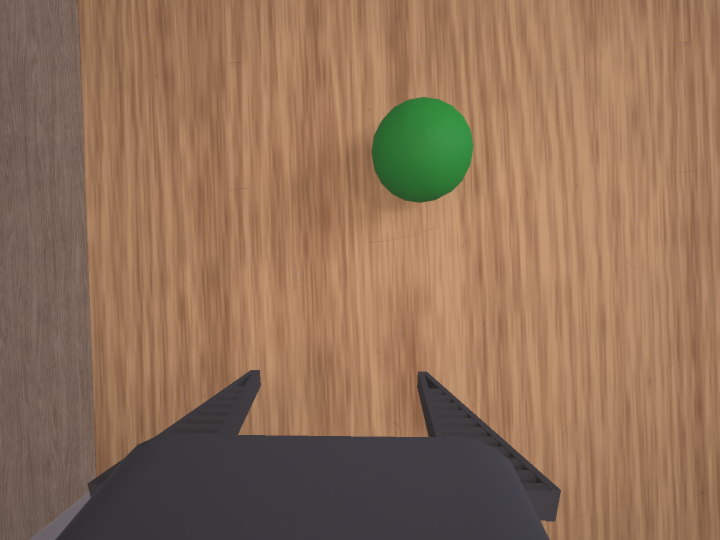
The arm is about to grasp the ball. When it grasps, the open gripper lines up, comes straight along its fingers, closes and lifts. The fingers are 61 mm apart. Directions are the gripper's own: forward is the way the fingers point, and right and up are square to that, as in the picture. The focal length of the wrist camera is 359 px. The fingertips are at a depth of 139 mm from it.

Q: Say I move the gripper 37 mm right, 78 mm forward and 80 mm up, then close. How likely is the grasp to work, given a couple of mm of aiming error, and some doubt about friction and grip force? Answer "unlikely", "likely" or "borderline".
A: borderline

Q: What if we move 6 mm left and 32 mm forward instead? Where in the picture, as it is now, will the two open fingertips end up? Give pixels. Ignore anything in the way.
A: (266, 340) and (395, 341)

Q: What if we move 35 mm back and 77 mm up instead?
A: (195, 172) and (452, 172)

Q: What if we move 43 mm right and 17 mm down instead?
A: (369, 417) and (523, 418)
